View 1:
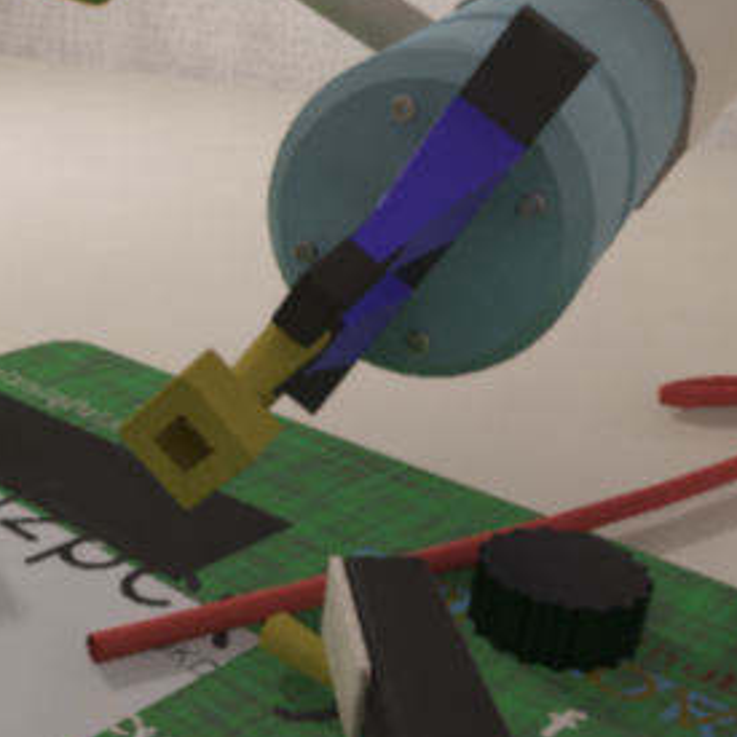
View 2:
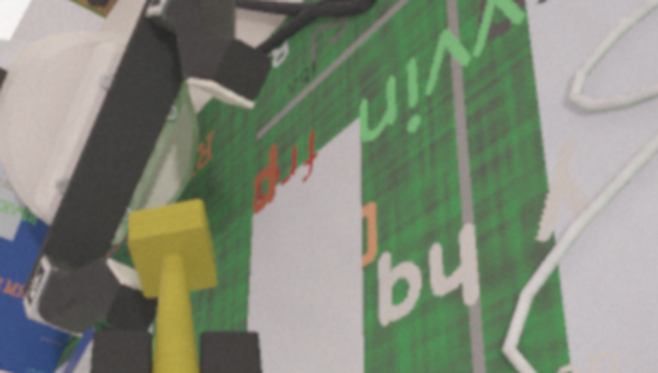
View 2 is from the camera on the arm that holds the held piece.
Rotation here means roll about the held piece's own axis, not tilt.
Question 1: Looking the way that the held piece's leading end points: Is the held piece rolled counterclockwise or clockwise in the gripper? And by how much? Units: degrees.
12° counterclockwise

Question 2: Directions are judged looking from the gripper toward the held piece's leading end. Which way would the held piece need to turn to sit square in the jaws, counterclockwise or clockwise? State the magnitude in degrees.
12° clockwise

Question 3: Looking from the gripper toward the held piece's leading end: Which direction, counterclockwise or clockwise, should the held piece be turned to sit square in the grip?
clockwise
